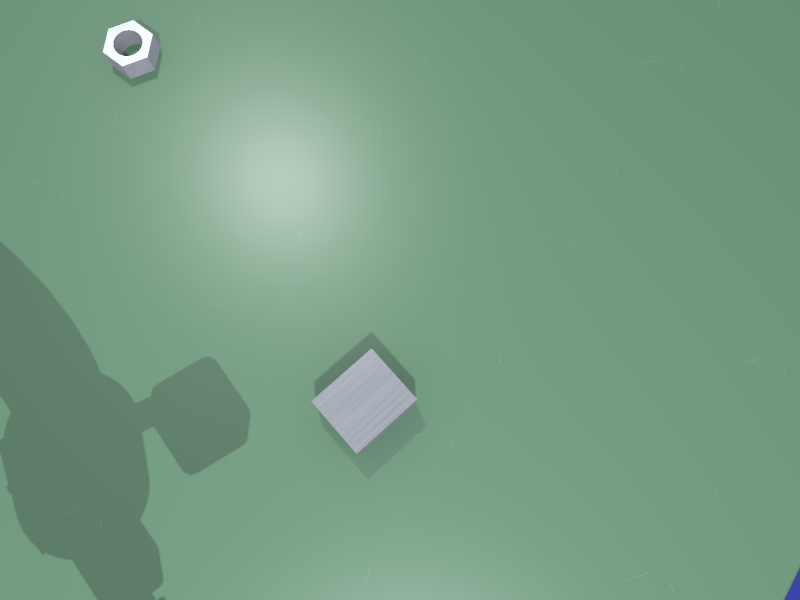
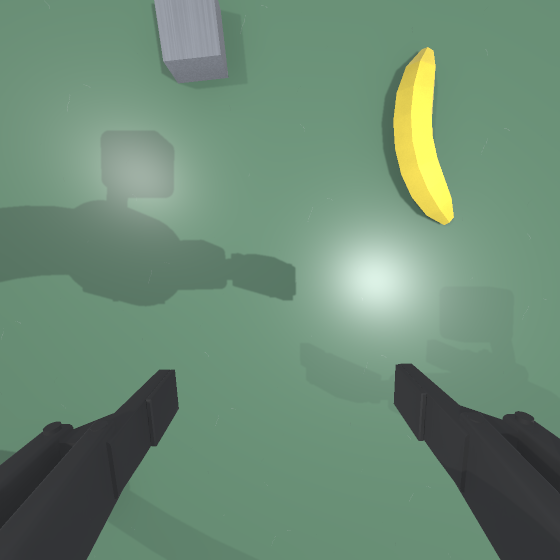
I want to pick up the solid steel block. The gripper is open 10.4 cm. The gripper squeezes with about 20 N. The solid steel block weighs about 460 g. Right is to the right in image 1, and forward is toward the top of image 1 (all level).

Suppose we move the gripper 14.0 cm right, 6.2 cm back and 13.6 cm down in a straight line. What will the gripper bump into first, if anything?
The table
